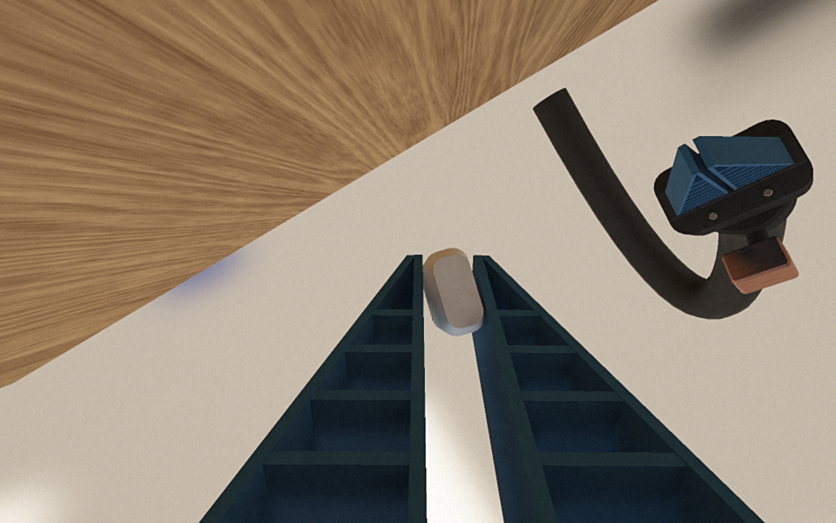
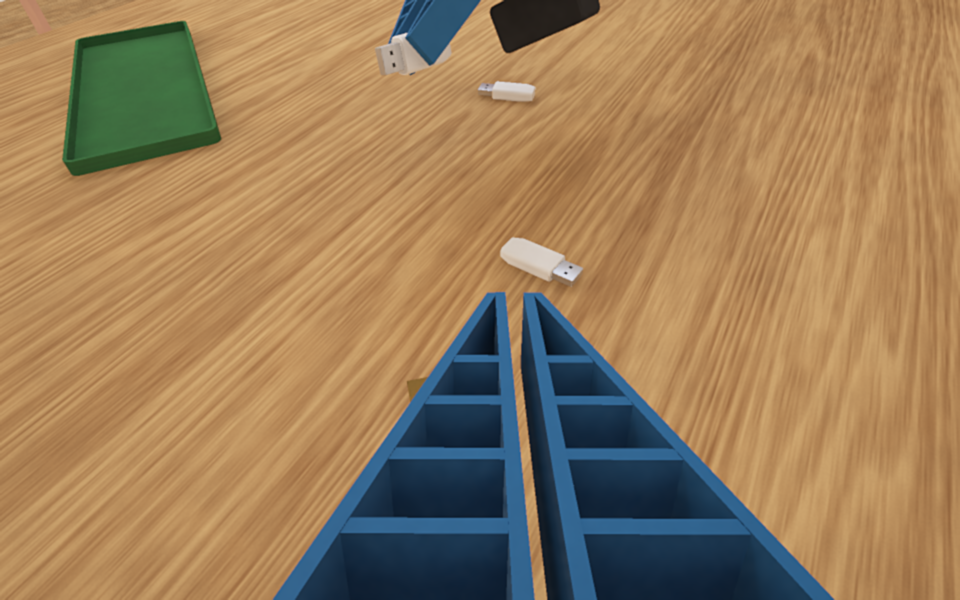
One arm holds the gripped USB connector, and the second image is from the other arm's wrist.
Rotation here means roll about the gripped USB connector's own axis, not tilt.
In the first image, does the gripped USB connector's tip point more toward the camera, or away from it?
away

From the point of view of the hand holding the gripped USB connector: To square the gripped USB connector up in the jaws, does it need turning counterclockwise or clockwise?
clockwise

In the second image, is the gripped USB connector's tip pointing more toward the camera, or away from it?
toward

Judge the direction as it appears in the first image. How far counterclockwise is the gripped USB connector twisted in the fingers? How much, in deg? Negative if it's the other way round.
17

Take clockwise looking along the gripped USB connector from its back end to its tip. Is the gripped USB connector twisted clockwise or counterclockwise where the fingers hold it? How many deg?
17 deg counterclockwise

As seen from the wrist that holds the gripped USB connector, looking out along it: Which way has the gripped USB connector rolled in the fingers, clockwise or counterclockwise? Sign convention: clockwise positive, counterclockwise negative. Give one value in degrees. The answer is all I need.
-17
